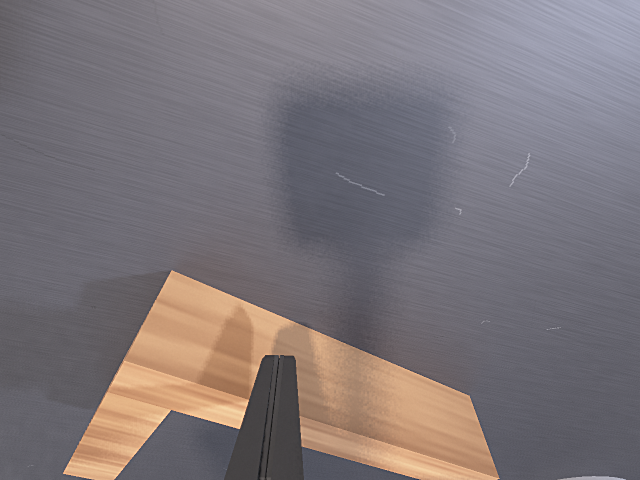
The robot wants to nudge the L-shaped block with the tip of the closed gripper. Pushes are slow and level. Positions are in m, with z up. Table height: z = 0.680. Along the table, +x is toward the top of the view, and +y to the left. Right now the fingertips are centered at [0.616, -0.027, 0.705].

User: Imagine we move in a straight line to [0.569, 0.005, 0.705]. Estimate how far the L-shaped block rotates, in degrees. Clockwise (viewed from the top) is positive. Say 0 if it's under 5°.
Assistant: -29

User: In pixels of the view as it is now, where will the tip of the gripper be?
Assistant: [204, 431]
